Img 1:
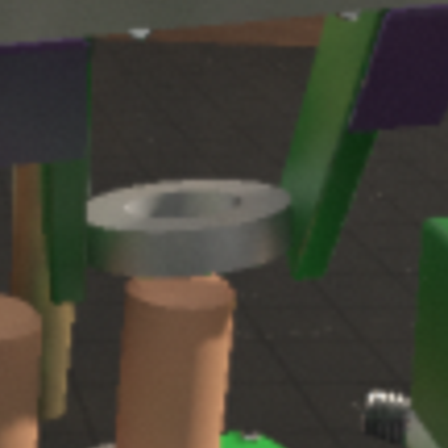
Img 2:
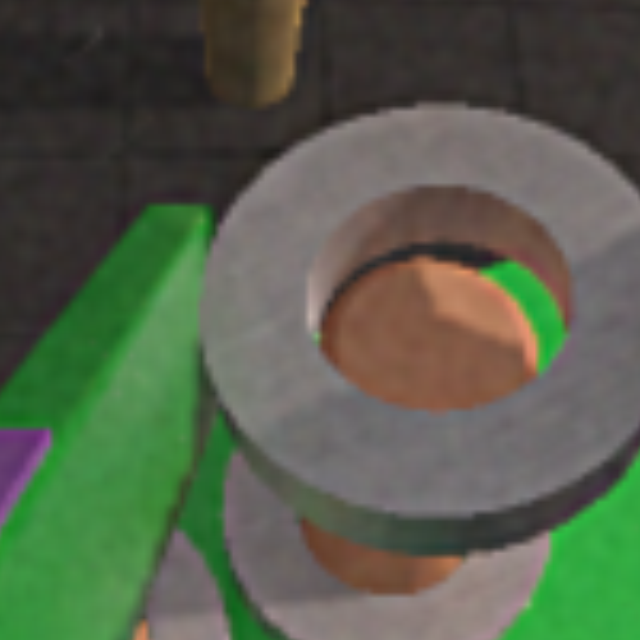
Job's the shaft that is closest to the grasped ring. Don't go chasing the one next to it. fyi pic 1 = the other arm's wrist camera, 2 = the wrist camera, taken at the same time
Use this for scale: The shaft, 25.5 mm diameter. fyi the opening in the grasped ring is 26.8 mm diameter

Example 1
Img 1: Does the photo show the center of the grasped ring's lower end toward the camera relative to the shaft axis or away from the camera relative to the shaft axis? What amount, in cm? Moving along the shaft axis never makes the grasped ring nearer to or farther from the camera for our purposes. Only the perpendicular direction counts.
Toward, 0.42 cm

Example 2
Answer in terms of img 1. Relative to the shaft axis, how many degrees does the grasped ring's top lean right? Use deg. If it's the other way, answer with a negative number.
-8

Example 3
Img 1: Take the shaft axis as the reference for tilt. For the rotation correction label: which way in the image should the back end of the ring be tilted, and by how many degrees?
Right, 8°
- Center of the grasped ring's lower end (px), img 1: (186, 248)
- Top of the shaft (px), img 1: (181, 281)
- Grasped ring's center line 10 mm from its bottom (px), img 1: (183, 205)
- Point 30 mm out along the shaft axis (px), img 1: (191, 155)
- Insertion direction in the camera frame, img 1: [-0.06, 0.93, 0.36]
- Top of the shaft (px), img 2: (431, 349)
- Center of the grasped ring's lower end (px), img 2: (440, 345)
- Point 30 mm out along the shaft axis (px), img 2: (469, 208)
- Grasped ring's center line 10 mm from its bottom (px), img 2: (439, 294)
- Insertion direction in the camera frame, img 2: [-0.17, 0.46, 0.87]
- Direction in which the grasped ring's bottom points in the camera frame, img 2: [-0.03, 0.52, 0.85]
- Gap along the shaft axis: 0.94 cm
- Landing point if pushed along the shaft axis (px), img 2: (430, 383)
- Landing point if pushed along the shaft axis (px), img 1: (183, 287)
